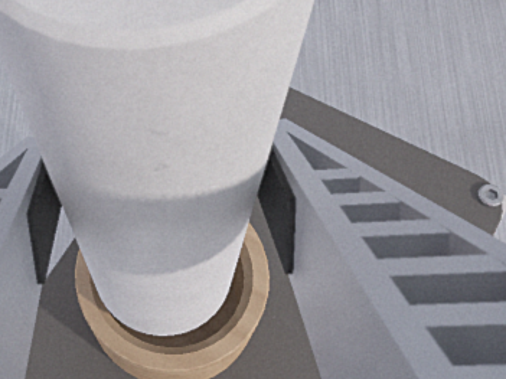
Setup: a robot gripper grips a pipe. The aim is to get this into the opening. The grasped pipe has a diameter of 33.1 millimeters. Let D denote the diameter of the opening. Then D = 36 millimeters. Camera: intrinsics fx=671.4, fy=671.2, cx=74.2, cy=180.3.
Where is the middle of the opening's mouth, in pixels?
(170, 272)

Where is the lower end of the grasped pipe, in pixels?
(161, 266)

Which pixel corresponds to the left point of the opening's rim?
(97, 273)

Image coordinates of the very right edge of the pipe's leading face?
(231, 264)

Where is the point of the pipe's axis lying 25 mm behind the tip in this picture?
(159, 232)

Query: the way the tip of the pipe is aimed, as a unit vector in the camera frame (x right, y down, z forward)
[0.13, 0.40, 0.91]

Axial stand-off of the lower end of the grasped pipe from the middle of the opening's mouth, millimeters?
5.1 mm

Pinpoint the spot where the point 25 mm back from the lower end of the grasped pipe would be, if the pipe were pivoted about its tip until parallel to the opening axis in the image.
(159, 232)

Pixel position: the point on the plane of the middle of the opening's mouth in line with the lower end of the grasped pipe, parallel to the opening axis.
(162, 272)

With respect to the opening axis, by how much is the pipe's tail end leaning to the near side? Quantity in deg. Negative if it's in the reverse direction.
0
